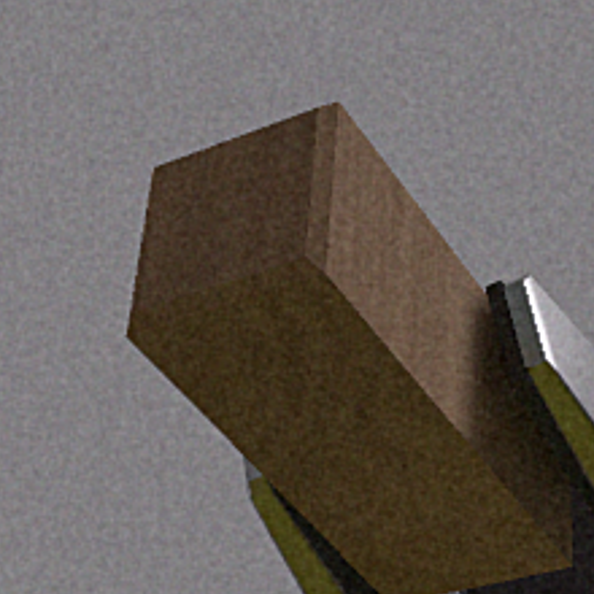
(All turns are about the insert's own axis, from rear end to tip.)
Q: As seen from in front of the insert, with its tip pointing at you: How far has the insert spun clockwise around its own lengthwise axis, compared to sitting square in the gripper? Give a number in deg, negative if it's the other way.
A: 12
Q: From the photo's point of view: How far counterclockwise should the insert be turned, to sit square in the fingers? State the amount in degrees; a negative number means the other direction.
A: 12
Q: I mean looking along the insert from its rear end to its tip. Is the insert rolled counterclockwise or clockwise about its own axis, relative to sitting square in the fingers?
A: counterclockwise
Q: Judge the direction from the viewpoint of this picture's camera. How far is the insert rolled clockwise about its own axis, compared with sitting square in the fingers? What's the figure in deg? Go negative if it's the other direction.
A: 12
